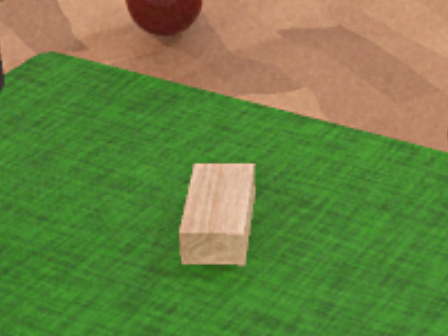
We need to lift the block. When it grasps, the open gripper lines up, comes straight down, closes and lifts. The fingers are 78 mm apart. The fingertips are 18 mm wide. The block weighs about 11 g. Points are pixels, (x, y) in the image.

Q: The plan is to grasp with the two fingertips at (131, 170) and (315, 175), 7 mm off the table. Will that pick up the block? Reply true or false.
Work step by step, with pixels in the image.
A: Way in: clear.
The fingers overlap it by 8 mm from their tips.
Width at the pads: 24 mm
Once gripped, the pads press on it head-on.
Weight: about 11 g
Center of mass: (218, 212), 26 mm horizontally from the middle of where it's gripped
The pads can hold that.
Answer: true
